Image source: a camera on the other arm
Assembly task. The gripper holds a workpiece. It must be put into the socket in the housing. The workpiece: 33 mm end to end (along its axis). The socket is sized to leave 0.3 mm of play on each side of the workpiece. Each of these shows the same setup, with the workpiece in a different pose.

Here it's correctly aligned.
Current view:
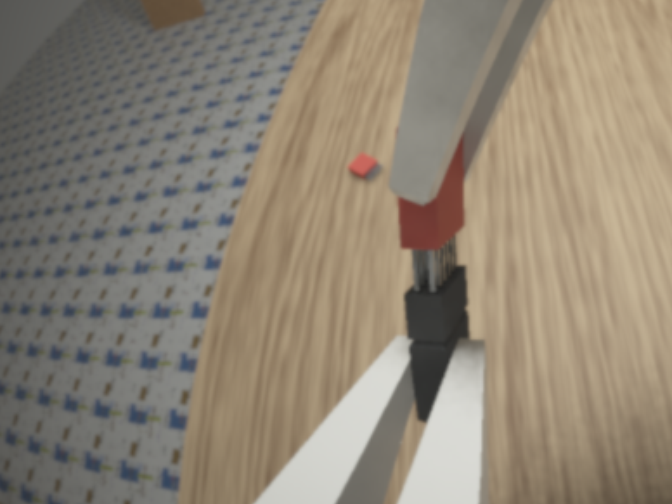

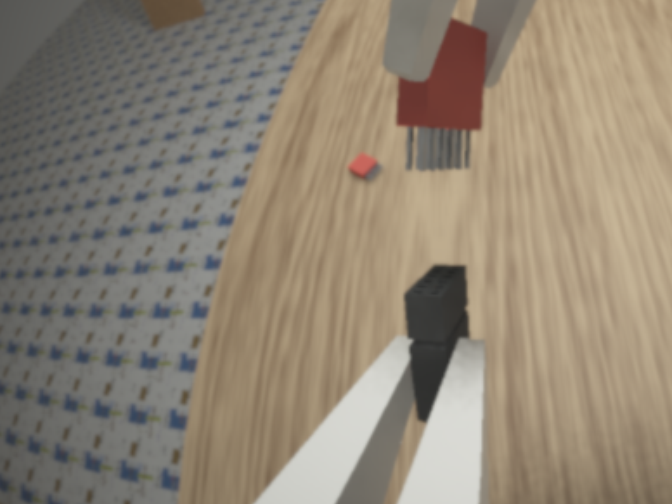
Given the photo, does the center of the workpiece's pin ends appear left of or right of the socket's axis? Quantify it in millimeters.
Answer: Right, 1.4 mm
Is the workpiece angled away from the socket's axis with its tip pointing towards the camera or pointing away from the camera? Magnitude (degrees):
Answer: Towards, 2 degrees
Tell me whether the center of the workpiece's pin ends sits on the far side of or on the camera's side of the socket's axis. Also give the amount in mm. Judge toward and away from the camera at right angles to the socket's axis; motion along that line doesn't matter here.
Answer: Far side, 5.1 mm
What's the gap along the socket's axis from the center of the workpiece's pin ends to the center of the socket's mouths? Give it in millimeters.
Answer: 23.3 mm

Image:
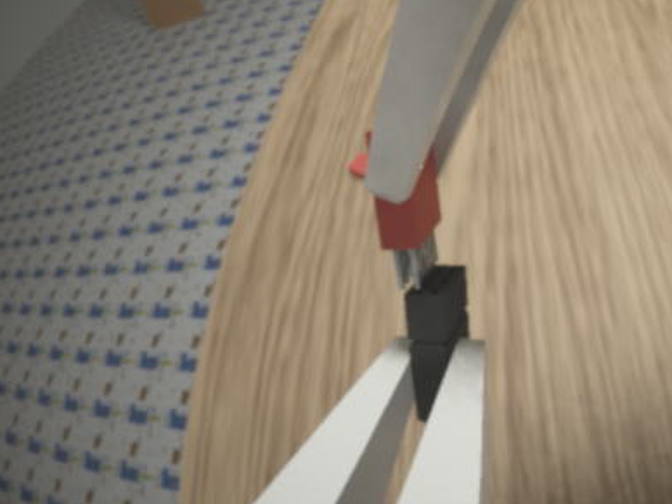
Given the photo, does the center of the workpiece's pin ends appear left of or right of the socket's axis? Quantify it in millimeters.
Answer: Left, 3.7 mm
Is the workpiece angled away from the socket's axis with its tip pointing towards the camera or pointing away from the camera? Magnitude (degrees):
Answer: Away, 2 degrees
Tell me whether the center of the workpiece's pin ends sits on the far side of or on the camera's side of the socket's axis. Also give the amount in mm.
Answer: Far side, 1.5 mm
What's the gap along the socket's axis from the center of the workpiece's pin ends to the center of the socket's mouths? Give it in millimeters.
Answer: 0.8 mm

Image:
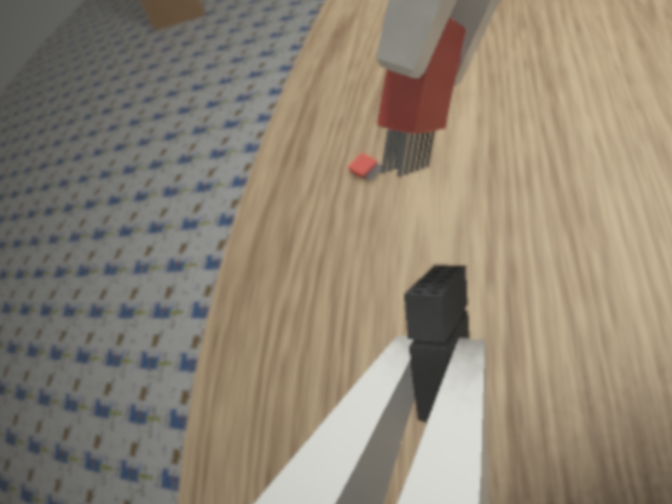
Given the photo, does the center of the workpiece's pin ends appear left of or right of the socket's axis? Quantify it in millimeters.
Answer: Left, 5.6 mm
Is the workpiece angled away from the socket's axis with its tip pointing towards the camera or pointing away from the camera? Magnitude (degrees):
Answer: Away, 5 degrees
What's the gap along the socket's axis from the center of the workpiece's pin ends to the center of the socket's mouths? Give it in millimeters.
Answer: 23.8 mm

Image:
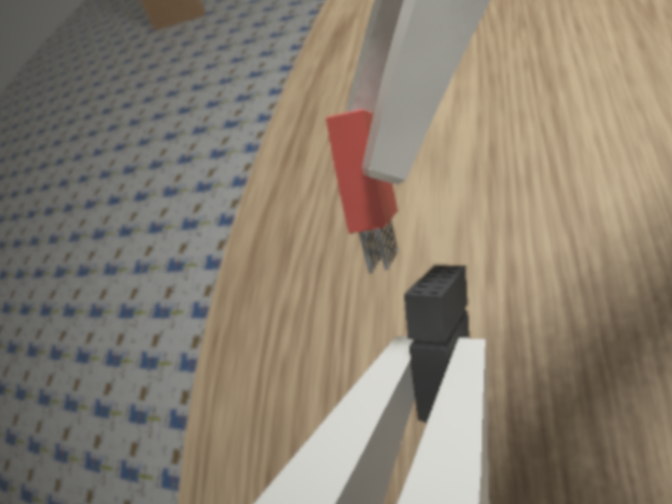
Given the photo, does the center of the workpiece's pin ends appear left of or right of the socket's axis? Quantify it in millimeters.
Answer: Left, 11.5 mm
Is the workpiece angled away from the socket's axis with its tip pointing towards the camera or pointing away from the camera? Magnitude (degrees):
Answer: Towards, 4 degrees
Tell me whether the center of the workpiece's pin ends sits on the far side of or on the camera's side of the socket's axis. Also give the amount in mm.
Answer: Far side, 4.0 mm
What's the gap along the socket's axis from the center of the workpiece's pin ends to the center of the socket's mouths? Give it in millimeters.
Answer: 3.4 mm

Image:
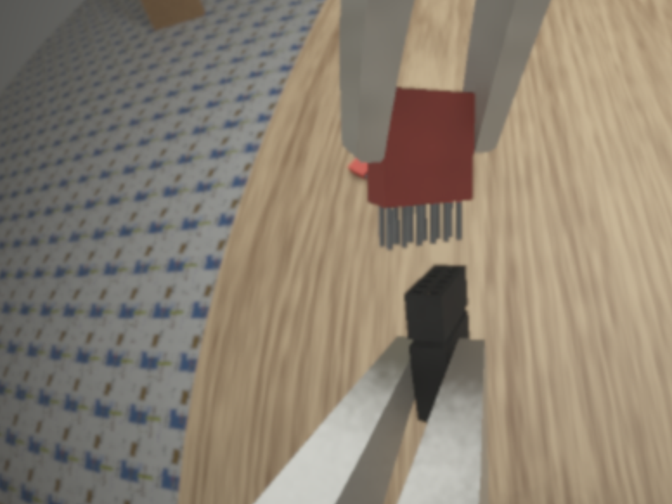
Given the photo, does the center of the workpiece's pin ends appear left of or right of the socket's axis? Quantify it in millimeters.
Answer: Left, 3.0 mm
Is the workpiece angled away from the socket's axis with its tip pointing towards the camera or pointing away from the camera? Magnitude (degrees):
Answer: Towards, 1 degree
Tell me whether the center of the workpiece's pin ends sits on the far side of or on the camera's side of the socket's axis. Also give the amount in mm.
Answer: Far side, 1.0 mm
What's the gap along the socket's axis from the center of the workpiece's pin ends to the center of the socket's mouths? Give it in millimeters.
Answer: 7.9 mm

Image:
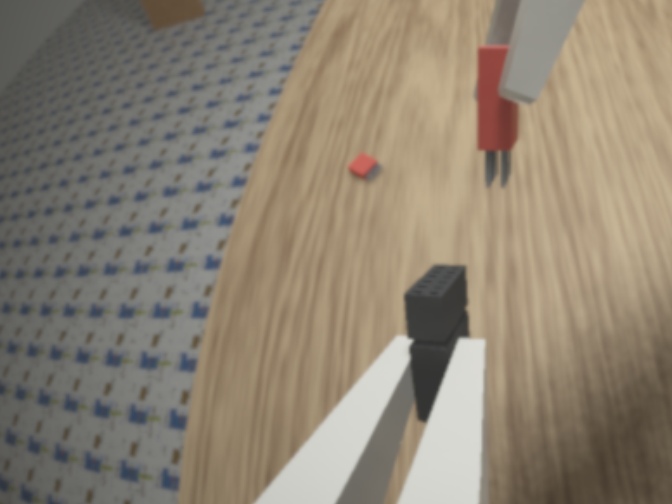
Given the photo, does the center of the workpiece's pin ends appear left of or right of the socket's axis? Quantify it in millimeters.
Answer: Right, 15.2 mm
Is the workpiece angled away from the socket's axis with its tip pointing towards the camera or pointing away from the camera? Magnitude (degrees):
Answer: Away, 4 degrees
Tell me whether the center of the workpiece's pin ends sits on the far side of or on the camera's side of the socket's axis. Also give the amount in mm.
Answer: Far side, 19.9 mm
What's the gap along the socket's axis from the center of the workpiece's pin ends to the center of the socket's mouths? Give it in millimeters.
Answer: 18.9 mm

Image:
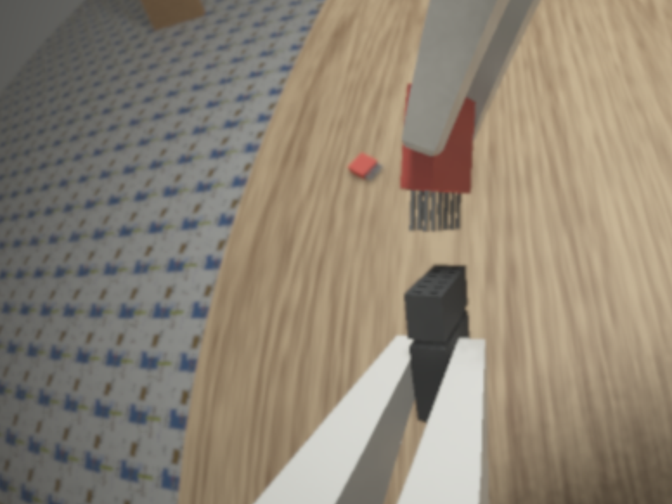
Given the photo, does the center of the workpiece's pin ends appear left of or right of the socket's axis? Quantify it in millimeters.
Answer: Right, 0.4 mm
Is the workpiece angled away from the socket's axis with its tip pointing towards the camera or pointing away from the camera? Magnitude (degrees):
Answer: Towards, 9 degrees
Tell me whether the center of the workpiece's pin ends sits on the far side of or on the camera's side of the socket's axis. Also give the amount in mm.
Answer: Far side, 10.6 mm
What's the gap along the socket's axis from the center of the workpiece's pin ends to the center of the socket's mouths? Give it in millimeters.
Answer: 8.5 mm
